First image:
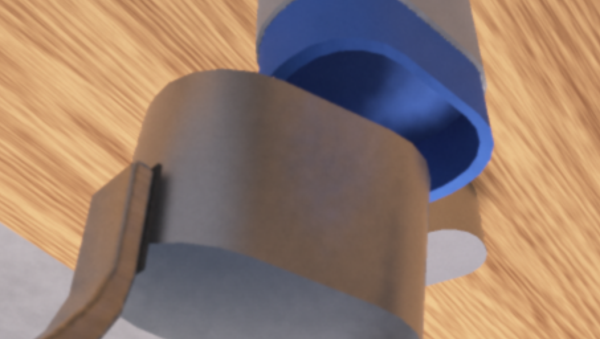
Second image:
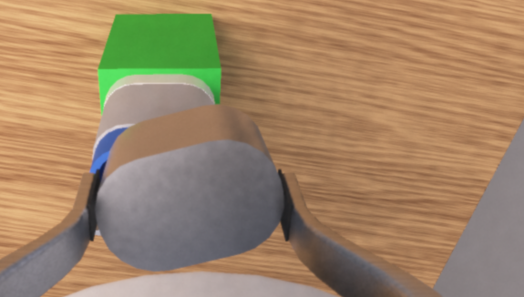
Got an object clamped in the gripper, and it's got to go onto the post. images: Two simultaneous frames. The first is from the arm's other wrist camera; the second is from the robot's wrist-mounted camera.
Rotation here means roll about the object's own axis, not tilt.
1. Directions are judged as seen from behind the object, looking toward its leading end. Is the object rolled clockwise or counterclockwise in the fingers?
counterclockwise
